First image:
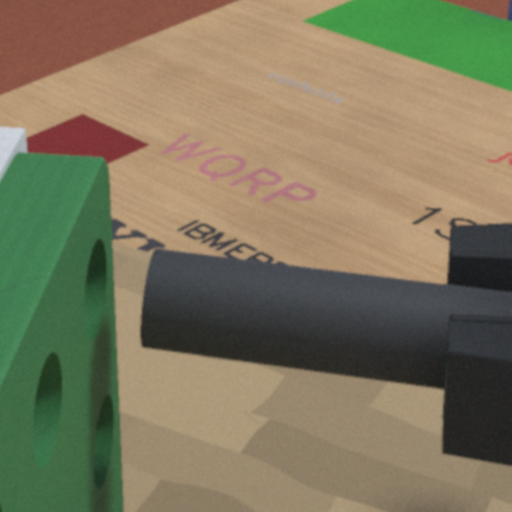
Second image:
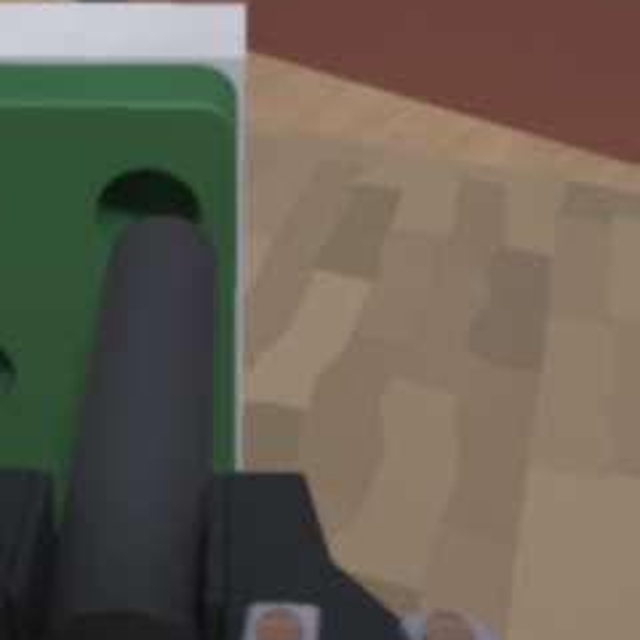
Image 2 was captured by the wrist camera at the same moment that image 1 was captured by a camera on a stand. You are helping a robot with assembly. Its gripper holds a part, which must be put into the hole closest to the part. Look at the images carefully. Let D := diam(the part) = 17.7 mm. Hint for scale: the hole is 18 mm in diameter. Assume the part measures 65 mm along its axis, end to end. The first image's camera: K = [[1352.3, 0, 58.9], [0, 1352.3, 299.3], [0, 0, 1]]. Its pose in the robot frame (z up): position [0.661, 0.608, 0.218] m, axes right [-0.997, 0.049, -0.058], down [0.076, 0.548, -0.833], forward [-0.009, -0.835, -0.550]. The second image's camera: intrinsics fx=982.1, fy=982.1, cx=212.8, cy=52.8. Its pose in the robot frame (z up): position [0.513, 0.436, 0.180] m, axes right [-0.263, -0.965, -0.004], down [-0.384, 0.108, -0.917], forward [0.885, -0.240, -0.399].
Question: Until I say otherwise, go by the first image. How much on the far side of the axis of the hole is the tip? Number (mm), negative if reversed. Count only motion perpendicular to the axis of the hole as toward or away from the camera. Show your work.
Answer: The first image: tip at (149, 298), hole at (95, 289)
The second image: tip at (163, 260), hole at (148, 214)
Let g be the gap along the axis, d the offset away from the first image's camera, and s the offset downward in the first image
s ≈ 0.7 mm
In the first image it looks 9.6 mm out along the axis: 0.98 g + 0.2 d = 9.6
In the second image it looks 3.5 mm across the axis (right is positive): 0.91 d - 0.42 s = 3.5
Solving: g = 8.9 mm, d = 4.2 mm
Final answer: 4.2
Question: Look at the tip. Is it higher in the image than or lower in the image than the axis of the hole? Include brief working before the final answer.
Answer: Tip at (149, 298), hole at (95, 289)
Gap along the axis ≈ 8.9 mm
Pushed straight in, it lands at (100, 294)
Its miss has a component of 3.9 px down in the image
Scale that way ≈ 5.67 px/mm
Offset = 3.9 / 5.67 = 0.7 mm
Final answer: Lower
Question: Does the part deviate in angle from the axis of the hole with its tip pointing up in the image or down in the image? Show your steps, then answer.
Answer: Tip at (149, 298)
30 mm back along its center line: (321, 320)
If it were straight, that would be at (322, 312)
The difference has a component of 8.1 px down in the image
At about 5.82 px/mm, that's 8.1 / 5.82 = 1.4 mm
Its tail end leans asin(1.4 / 30) = 3° that way, so its tip points up in the image
Final answer: Up
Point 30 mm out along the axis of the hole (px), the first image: (268, 304)
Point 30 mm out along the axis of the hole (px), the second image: (130, 332)
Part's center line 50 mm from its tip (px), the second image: (134, 535)
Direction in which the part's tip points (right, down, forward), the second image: [0.02, -0.45, 0.89]
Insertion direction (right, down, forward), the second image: [0.02, -0.40, 0.92]
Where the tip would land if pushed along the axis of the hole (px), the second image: (167, 229)
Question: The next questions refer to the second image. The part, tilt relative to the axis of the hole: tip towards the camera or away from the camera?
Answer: Towards
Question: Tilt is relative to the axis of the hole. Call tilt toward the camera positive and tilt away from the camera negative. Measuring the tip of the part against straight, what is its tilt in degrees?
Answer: +3°
